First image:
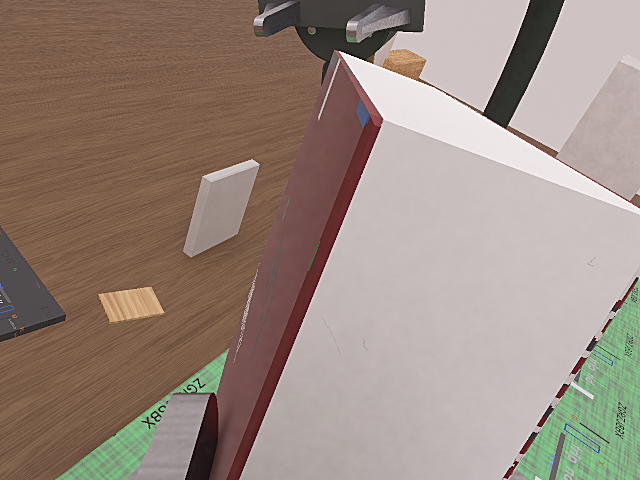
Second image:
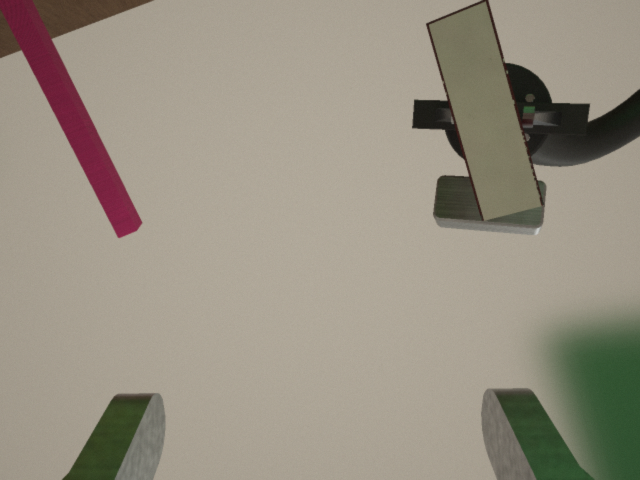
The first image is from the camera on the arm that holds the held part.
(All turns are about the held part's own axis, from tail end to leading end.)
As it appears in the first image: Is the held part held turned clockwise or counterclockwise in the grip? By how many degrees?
clockwise, 21 degrees
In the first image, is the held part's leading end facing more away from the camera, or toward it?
away
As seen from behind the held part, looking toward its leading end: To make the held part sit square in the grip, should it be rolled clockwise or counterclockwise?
counterclockwise
